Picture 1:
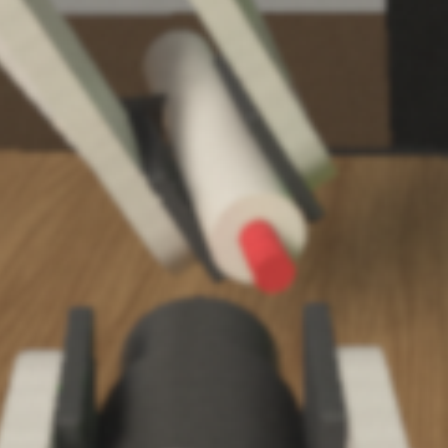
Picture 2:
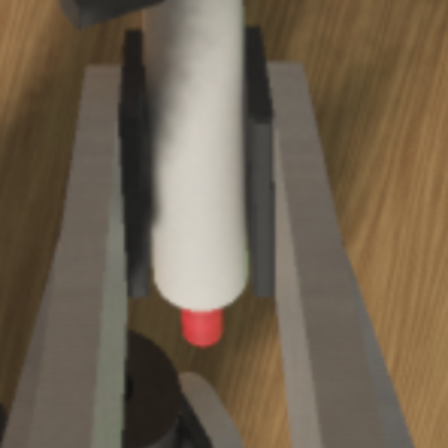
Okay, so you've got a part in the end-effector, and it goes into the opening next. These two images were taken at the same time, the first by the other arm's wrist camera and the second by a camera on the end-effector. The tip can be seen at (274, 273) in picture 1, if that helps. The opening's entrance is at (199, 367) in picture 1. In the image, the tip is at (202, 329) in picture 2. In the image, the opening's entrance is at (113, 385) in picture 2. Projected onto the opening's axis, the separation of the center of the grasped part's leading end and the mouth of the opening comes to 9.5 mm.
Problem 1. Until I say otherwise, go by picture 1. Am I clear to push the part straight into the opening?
Not yet. Tilt the part's tail end 9° to the right and 4° toward the viewer, pivoting on its tip. Shift the part 8.2 mm to the left and 3.9 mm away from the viewer. Then slide it straight in.

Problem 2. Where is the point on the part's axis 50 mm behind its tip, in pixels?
(195, 101)

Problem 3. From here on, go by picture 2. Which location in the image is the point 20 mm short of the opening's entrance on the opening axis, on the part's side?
(137, 244)

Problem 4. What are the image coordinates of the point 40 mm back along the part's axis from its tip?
(192, 22)

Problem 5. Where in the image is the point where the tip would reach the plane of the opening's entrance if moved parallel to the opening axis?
(190, 394)

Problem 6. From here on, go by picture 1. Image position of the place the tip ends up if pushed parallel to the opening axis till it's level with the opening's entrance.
(280, 328)

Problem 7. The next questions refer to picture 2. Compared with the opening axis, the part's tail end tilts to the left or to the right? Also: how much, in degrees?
left, 10°

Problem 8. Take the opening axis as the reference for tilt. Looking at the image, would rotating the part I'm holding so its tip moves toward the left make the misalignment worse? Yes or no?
No
